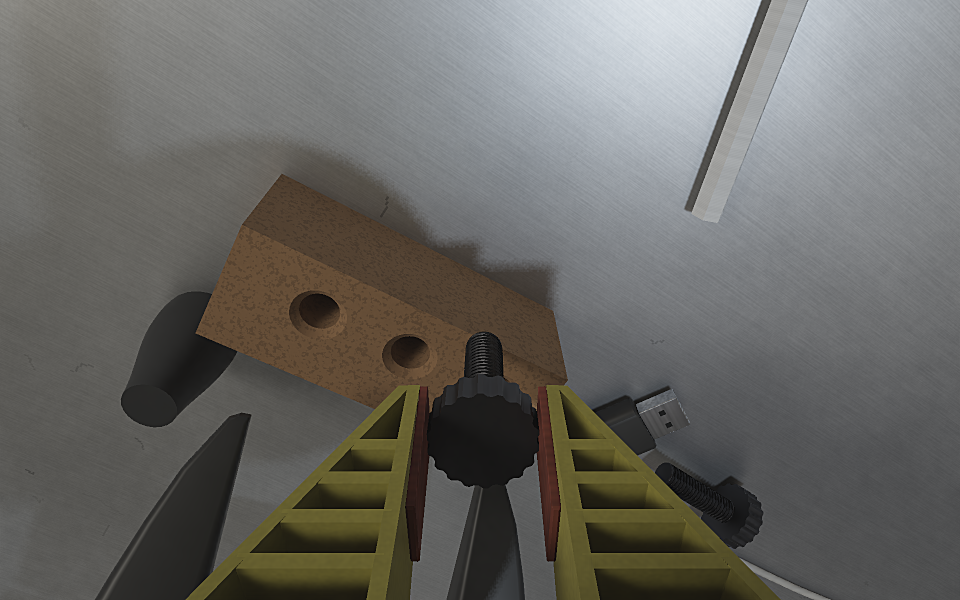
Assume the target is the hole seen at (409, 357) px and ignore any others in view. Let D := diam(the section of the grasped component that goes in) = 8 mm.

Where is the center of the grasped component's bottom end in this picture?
[484, 347]
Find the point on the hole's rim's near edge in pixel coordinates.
[410, 340]
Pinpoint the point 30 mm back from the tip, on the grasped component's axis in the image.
[483, 427]
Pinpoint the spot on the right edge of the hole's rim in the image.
[429, 358]
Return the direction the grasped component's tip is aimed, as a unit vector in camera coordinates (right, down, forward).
[0.01, -0.40, 0.92]
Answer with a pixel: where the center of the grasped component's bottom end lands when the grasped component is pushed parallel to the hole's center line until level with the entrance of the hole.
[483, 329]
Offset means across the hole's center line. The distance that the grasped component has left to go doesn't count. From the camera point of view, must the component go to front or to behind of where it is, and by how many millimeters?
To behind, 8.8 mm
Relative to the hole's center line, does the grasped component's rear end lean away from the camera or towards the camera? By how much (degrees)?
Towards, 6 degrees
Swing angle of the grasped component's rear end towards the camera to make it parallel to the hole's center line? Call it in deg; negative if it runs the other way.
-6
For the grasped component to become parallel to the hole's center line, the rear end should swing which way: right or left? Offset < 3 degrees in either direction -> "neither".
neither
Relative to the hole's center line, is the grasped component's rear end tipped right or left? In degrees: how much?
Left, 2 degrees
